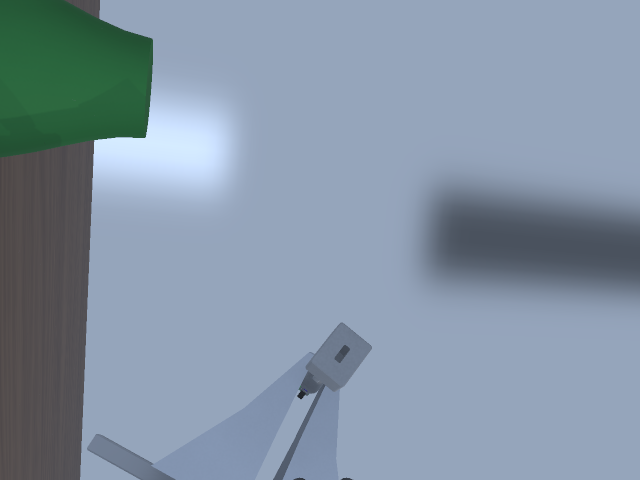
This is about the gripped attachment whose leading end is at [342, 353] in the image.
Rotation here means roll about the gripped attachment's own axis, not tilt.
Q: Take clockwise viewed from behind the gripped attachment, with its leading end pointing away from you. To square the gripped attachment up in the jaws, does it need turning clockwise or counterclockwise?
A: Clockwise
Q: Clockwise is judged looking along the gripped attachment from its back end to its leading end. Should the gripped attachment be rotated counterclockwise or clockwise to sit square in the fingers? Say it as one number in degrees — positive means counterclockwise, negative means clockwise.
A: -11
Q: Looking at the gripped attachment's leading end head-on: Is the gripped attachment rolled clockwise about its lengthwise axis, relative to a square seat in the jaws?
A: Yes
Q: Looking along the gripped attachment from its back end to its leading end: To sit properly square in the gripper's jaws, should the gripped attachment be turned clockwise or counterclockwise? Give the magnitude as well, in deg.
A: 11° clockwise
